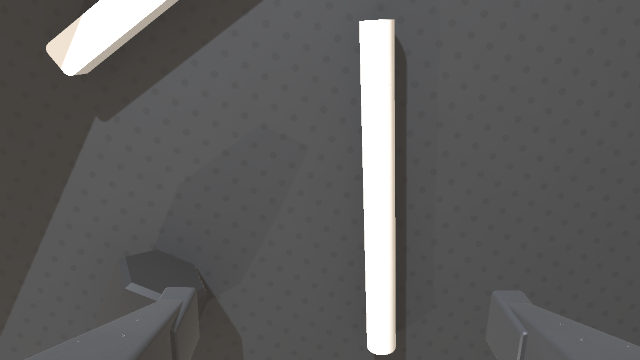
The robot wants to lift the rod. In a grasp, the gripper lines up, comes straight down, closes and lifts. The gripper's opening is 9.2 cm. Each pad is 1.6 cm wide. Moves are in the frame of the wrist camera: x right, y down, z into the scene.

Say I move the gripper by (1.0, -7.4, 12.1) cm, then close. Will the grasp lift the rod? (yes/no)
yes

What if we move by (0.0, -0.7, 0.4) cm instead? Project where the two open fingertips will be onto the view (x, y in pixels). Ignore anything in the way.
(202, 287) and (483, 290)

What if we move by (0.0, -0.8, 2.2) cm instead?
(213, 273) and (465, 276)
